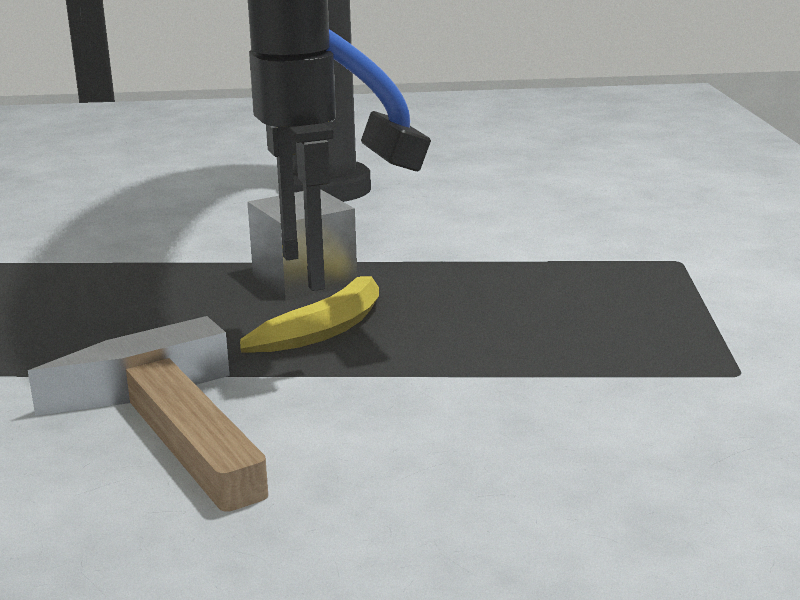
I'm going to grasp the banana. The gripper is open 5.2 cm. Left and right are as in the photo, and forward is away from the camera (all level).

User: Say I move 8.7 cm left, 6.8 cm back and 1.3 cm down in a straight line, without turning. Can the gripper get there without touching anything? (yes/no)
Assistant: yes
